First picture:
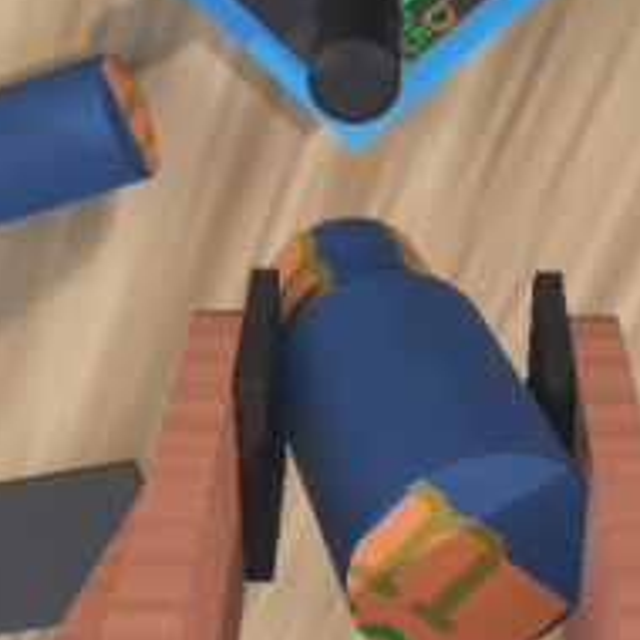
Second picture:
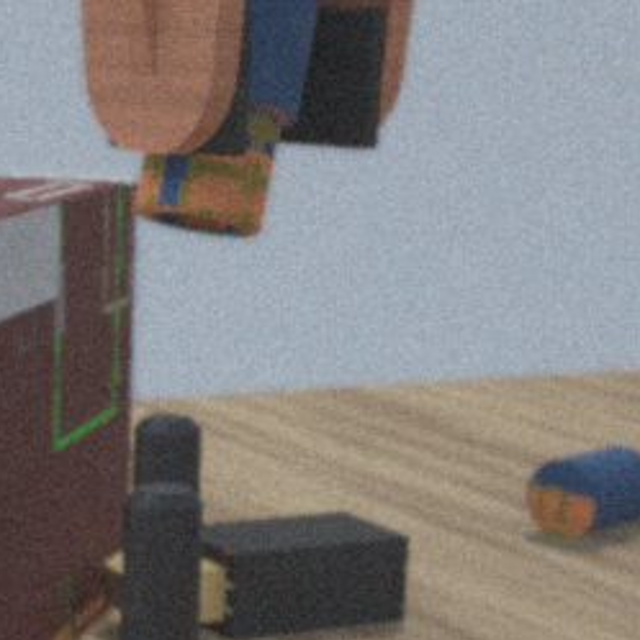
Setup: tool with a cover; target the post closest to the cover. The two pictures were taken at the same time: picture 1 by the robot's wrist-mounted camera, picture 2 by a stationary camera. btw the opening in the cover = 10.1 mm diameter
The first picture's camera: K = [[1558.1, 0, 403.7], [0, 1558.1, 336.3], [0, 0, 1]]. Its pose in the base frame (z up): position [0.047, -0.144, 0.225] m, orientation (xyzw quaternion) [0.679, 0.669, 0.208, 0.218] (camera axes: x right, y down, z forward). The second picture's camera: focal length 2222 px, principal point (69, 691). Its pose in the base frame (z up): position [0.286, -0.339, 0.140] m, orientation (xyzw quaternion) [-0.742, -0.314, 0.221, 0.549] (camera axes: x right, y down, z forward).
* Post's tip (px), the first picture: (353, 89)
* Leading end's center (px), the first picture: (343, 292)
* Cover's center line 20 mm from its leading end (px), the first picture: (408, 424)
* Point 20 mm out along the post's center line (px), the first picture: (345, 191)
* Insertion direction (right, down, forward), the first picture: [0.01, -0.58, 0.82]
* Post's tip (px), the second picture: (163, 488)
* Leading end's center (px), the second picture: (196, 223)
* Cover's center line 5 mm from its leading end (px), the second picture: (205, 178)
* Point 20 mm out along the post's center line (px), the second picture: (169, 316)
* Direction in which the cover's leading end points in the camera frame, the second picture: [-0.18, 0.98, 0.06]
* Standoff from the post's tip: 30.7 mm
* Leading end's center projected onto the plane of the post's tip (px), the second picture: (187, 493)
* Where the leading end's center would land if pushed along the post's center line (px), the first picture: (355, 122)
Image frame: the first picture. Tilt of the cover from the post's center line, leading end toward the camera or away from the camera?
Away
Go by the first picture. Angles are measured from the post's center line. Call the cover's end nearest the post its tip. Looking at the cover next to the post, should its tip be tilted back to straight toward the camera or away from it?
Its tip should be tilted back toward the camera.
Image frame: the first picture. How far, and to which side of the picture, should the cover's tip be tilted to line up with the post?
16° to the right
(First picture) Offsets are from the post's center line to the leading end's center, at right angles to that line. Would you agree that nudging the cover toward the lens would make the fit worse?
No
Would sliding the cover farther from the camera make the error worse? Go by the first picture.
Yes
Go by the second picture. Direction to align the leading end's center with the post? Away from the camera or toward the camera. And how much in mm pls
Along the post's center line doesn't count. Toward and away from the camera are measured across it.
2.4 mm away
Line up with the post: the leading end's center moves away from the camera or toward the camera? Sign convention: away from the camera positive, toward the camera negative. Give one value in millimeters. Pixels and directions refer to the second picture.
2.4
